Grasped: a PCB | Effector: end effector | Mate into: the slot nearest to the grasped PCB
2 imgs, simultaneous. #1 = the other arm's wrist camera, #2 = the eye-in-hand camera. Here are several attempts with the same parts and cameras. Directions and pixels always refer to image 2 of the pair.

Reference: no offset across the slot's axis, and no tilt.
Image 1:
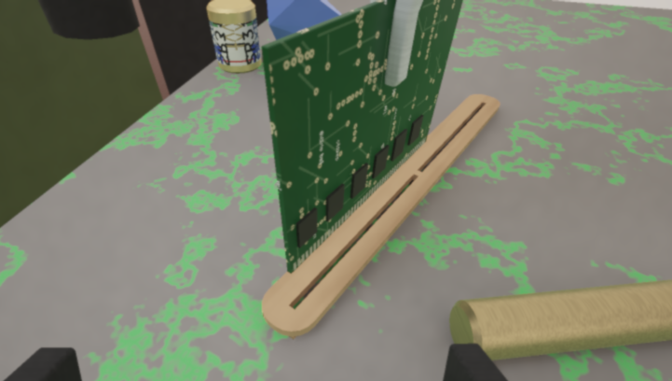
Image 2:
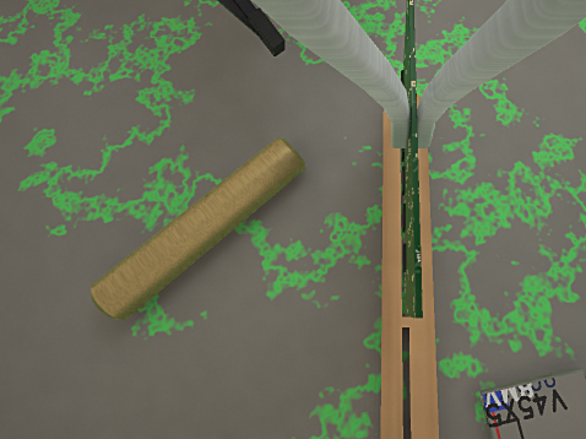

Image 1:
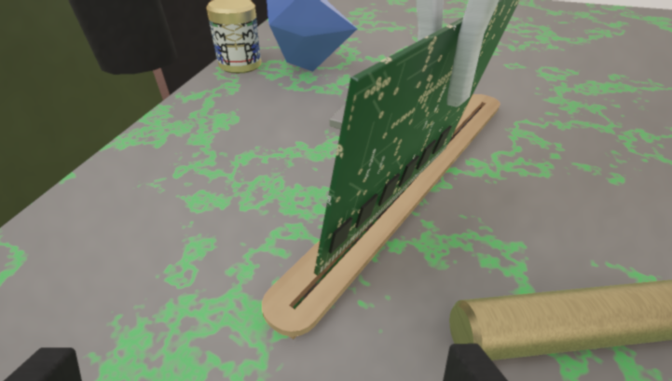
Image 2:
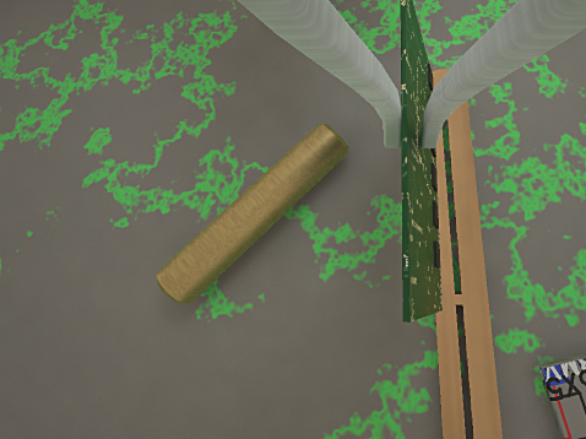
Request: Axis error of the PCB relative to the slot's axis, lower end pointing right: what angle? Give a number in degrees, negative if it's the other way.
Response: +8

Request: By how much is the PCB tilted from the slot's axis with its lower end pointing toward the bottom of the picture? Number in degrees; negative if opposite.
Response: 0

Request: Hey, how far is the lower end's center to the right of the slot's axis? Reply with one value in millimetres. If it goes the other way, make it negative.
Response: -6.8
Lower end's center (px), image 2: [435, 183]
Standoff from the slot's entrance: 16.8 mm

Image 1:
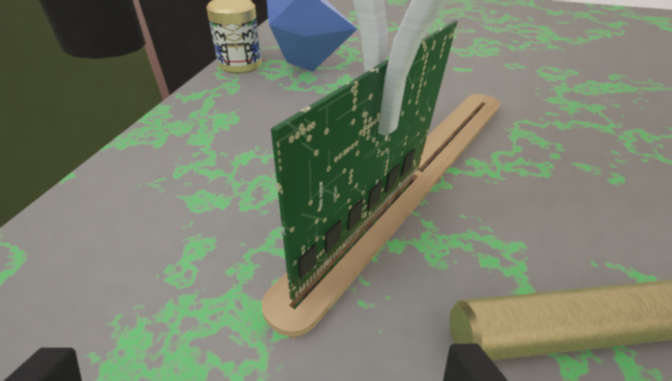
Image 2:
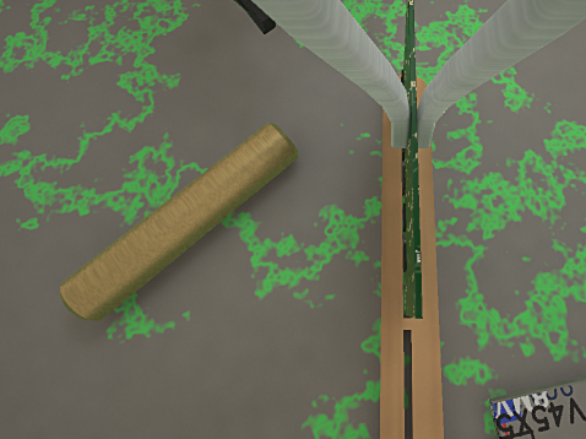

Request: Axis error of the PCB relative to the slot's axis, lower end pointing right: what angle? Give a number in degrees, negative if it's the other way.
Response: 0

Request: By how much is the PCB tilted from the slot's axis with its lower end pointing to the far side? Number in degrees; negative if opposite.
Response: 0

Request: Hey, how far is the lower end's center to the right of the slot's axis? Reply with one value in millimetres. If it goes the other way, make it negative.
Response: 0.0
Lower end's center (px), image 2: [405, 188]
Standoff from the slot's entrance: 4.2 mm

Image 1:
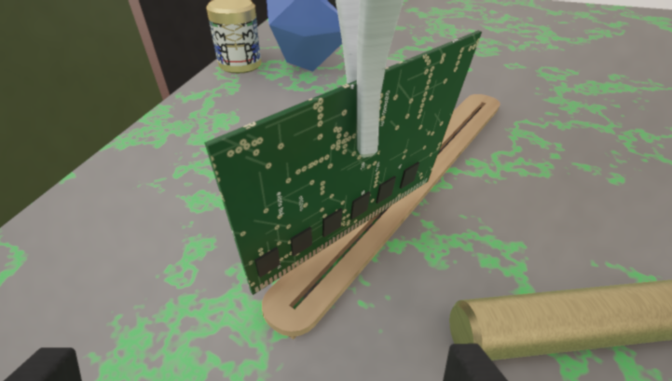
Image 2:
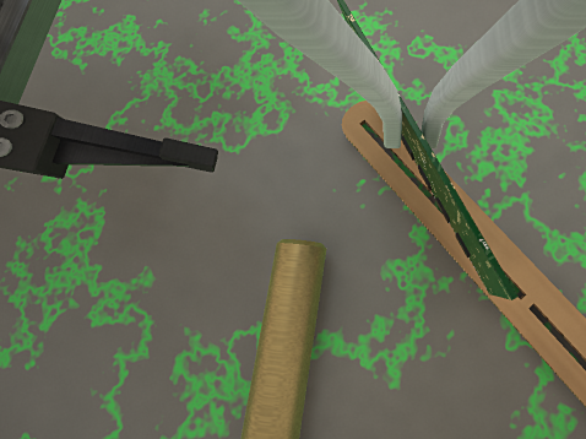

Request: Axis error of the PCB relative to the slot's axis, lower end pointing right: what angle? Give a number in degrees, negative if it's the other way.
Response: +5

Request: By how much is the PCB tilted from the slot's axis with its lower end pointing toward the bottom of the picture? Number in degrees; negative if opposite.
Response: 0

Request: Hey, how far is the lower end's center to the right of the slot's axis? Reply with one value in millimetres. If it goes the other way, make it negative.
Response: -3.0
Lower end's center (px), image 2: [428, 182]
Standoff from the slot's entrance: 4.3 mm
